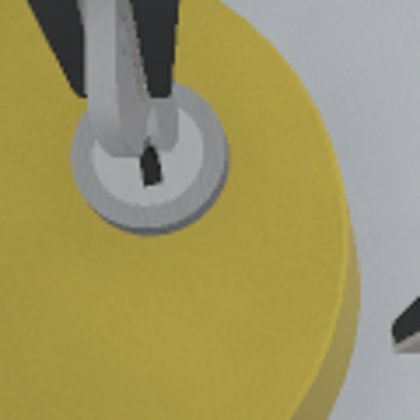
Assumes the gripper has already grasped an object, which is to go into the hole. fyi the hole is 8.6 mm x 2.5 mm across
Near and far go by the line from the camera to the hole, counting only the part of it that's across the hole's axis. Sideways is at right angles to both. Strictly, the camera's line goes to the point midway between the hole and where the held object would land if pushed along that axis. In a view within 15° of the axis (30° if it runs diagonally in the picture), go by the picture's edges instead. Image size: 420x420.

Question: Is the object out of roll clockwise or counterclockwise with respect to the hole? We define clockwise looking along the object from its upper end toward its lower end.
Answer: clockwise
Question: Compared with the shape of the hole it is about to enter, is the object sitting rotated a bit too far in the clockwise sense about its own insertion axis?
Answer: Yes
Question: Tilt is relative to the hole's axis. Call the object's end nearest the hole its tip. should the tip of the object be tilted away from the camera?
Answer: no
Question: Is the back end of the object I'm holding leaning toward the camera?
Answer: Yes.
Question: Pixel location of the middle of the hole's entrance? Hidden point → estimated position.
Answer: [148, 152]
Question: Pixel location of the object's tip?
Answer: [171, 131]
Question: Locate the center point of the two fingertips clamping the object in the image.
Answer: [126, 85]
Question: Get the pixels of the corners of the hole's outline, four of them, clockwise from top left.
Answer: [132, 122], [152, 118], [163, 183], [143, 187]
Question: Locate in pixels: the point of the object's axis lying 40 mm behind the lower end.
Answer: [113, 43]
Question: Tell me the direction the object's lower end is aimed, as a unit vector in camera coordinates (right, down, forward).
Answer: [0.03, 0.10, 0.99]
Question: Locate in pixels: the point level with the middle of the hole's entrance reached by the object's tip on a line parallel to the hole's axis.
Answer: [180, 150]
